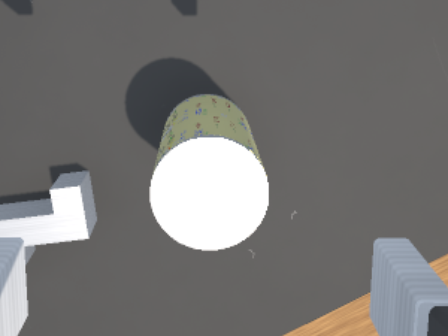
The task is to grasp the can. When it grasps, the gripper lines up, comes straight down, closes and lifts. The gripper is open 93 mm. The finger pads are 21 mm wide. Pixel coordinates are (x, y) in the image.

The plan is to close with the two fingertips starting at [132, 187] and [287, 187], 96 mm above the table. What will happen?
It's held firmly, and lifts cleanly.
